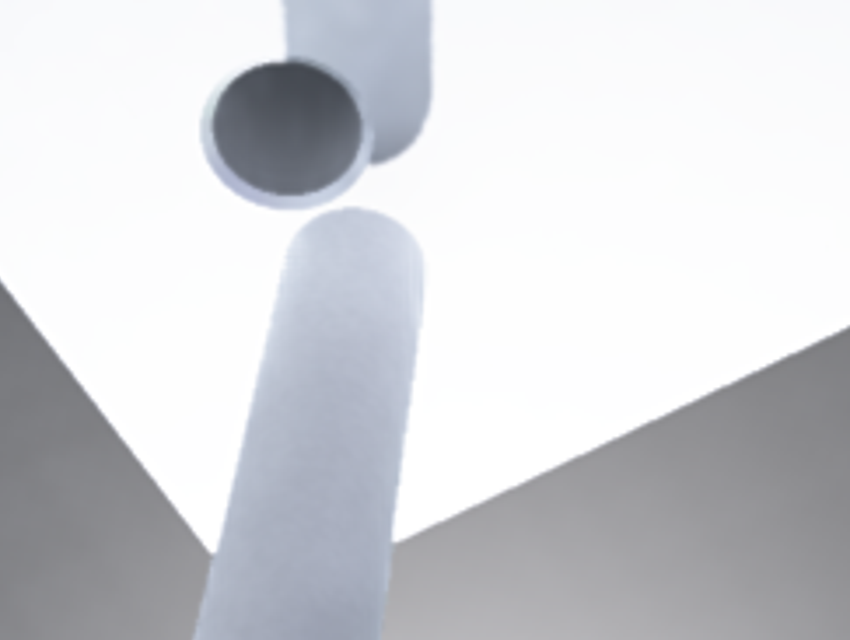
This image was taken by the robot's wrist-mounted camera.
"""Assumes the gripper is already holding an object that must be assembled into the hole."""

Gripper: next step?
Tilt the object's back end 2° away from the camera, pivoting on its tip. Move the object 6.8 mm left and 6.5 mm towards the camera. Then slide it straight in.

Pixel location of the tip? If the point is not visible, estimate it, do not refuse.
[356, 266]

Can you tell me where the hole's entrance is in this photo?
[285, 134]

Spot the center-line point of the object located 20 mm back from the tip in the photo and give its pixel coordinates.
[331, 401]

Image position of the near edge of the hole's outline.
[297, 67]

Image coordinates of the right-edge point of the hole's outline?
[360, 147]

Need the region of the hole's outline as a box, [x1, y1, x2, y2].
[210, 66, 361, 201]

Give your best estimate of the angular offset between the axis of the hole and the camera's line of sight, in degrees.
27

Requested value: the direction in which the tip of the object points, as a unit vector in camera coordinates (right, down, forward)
[0.14, -0.46, 0.87]

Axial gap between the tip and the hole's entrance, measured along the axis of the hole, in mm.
6.2 mm

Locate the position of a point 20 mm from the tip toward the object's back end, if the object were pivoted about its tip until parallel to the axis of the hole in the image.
[334, 411]

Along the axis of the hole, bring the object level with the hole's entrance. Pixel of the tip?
[362, 226]

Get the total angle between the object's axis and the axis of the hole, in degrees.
2
